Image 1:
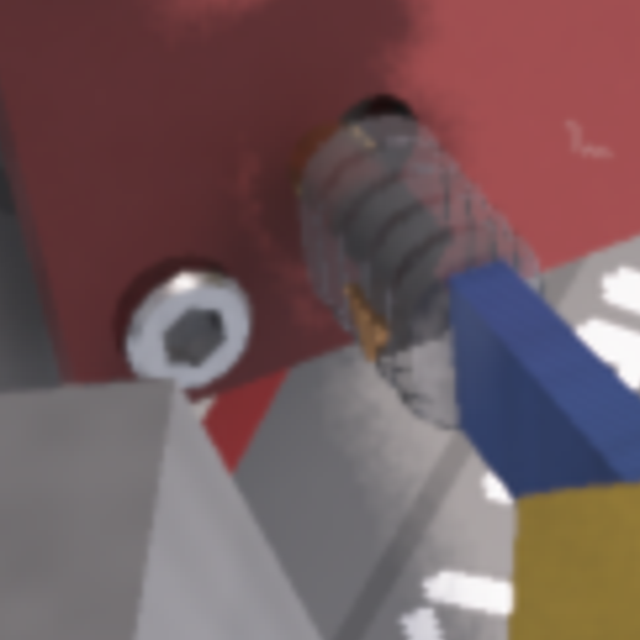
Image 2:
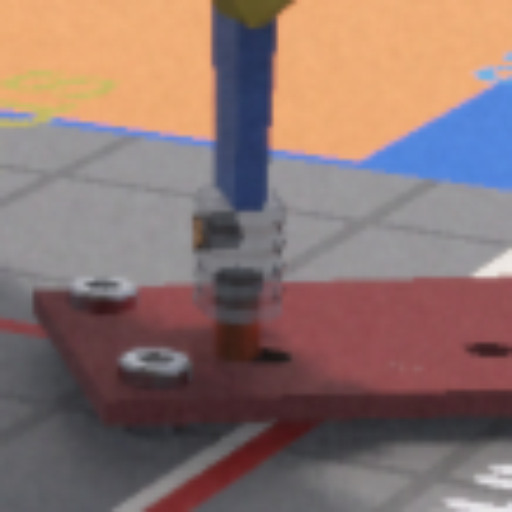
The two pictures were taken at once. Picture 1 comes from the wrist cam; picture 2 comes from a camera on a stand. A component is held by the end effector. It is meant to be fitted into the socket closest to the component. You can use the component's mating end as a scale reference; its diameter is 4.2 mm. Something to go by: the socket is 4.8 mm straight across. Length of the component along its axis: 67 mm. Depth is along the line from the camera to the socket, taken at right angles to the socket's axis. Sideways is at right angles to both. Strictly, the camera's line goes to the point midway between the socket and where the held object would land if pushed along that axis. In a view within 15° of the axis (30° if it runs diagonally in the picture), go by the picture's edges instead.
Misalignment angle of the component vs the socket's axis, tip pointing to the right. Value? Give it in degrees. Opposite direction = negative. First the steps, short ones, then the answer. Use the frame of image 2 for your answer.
Tip at (236, 354)
30 mm back along its center line: (243, 33)
If it were straight, that would be at (252, 32)
The difference has a component of 8.8 px to the left
At about 11.63 px/mm, that's 8.8 / 11.63 = 0.8 mm
Its back end leans asin(0.8 / 30) = 2° that way, so its tip points to the right
Answer: 2
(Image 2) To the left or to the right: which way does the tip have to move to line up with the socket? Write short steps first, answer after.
Tip at (236, 354), socket at (265, 356)
Gap along the axis ≈ 0.2 mm
Pushed straight in, it lands at (236, 357)
Its miss has a component of 28.6 px to the left
Scale that way ≈ 11.34 px/mm
Offset = 28.6 / 11.34 = 2.5 mm
Answer: right
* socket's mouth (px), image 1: (373, 141)
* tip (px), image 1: (327, 160)
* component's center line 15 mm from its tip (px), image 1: (480, 345)
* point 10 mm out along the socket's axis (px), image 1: (480, 255)
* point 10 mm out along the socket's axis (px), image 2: (270, 250)
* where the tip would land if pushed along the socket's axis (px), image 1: (324, 157)
